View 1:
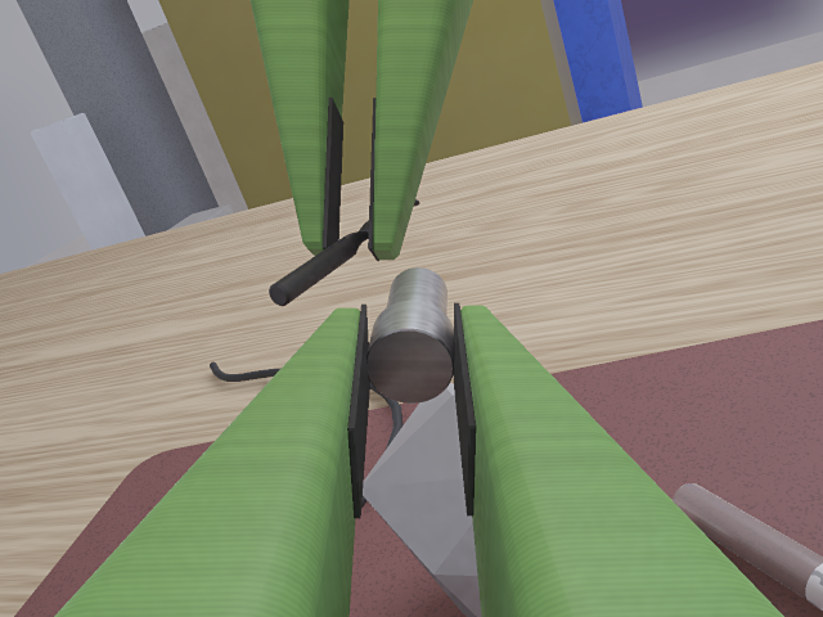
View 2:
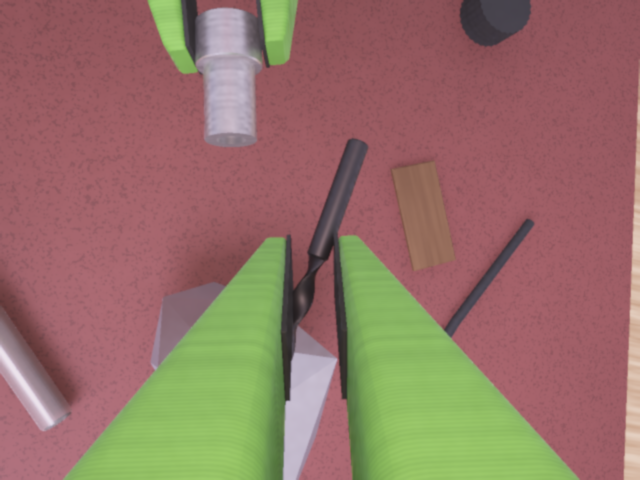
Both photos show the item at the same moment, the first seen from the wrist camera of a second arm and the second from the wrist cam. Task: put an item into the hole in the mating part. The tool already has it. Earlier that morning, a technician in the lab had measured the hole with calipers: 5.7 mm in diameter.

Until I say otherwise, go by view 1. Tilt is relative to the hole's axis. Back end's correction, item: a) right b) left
b
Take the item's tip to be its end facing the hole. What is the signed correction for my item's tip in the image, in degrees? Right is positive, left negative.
21°
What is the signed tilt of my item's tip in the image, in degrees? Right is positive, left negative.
-21°
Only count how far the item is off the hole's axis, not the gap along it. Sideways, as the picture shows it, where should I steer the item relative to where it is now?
Further right
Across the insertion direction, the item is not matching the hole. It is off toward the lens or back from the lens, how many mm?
Back from the lens, 9.1 mm.
